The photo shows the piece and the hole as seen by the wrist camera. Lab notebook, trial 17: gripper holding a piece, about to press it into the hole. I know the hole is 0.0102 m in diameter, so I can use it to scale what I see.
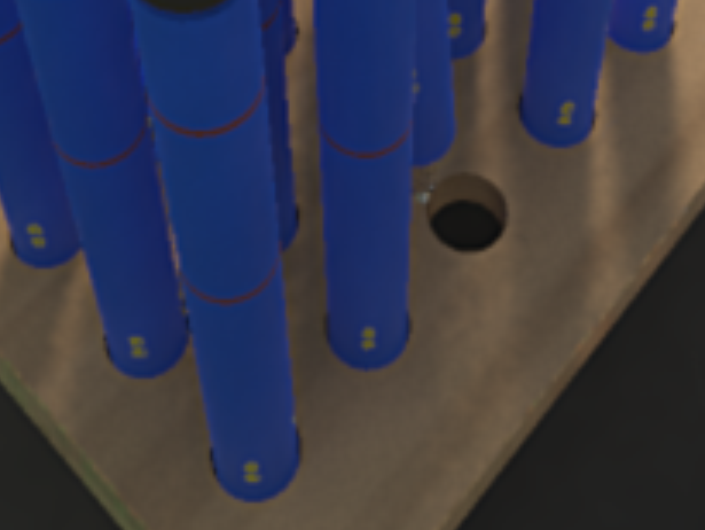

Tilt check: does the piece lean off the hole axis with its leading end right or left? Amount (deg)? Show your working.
Leading end at (422, 200)
10 mm back along its center line: (418, 161)
If it were straight, that would be at (423, 159)
The difference has a component of 5.3 px left
At about 8.34 px/mm, that's 5.3 / 8.34 = 0.6 mm
Its back end leans asin(0.6 / 10) = 3° that way, so its leading end points right
Answer: 3° right
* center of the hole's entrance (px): (467, 212)
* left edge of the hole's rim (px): (426, 208)
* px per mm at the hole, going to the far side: 7.8
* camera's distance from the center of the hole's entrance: 21.0 cm
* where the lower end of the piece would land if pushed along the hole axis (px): (421, 210)
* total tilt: 4°
